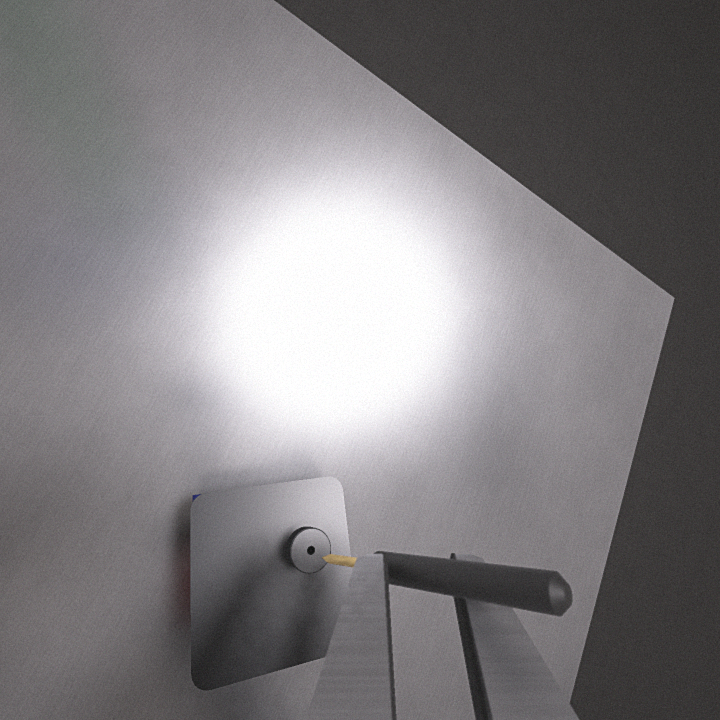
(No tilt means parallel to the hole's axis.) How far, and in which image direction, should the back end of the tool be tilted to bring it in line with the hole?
26° to the left
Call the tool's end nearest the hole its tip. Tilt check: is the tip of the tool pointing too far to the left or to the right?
left
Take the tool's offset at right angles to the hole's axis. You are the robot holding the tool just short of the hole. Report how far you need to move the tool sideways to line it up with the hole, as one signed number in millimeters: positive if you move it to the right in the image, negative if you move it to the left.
+1 mm
